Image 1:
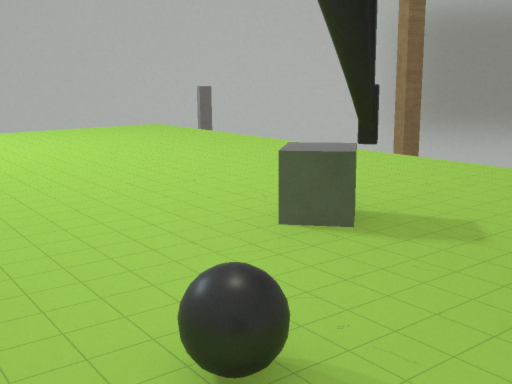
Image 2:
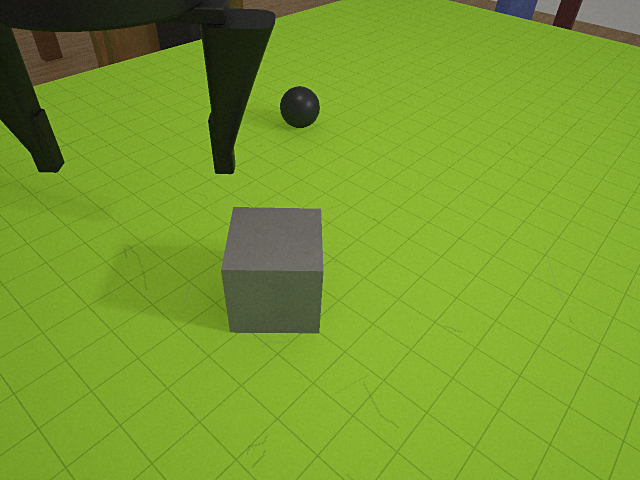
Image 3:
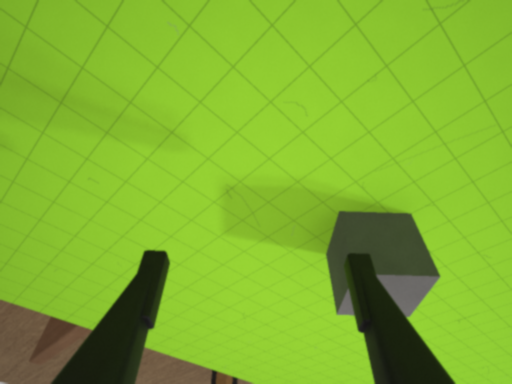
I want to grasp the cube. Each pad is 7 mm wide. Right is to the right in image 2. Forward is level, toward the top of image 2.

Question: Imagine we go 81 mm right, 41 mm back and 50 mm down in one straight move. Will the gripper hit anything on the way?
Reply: Yes.
